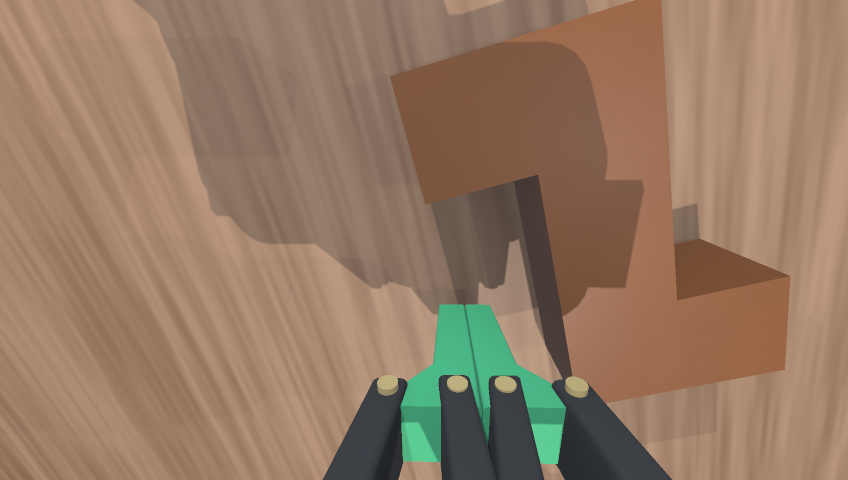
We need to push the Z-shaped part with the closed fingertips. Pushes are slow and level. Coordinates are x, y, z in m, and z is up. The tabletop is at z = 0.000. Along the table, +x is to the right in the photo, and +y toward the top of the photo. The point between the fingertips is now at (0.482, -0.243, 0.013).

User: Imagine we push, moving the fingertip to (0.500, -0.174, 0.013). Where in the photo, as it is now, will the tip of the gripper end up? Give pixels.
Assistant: (538, 104)

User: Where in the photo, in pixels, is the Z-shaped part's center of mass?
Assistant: (585, 224)

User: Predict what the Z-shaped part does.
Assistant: It slides, and turns clockwise by about 25° (seen from above).
